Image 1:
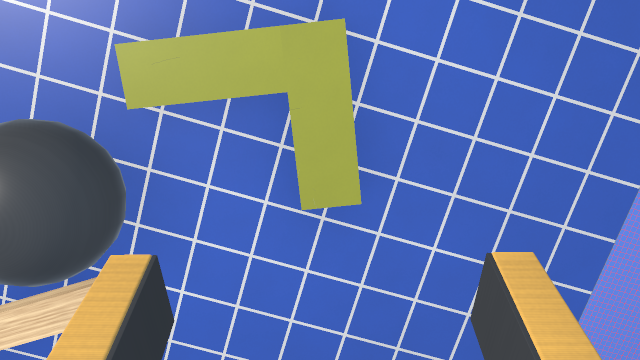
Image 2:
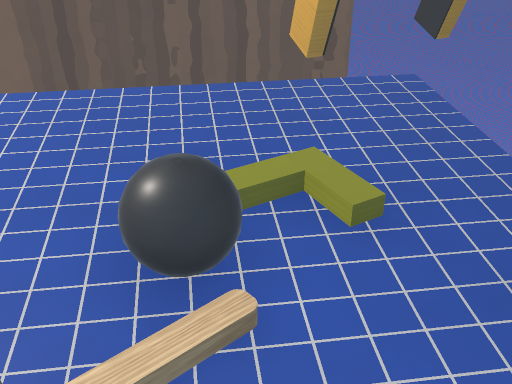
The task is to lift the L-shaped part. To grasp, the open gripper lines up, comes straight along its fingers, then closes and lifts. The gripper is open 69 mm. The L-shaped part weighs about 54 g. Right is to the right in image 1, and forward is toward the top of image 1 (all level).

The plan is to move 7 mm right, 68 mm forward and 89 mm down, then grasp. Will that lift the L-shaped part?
No
